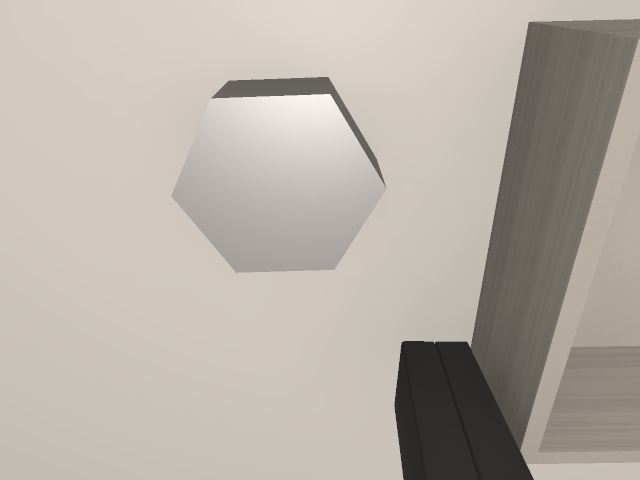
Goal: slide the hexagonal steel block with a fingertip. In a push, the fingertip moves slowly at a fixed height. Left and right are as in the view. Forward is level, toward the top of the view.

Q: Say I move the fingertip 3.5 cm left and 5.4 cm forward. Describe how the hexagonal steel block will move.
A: It slides along with almost no turn.

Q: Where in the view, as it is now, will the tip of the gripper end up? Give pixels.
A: (289, 184)
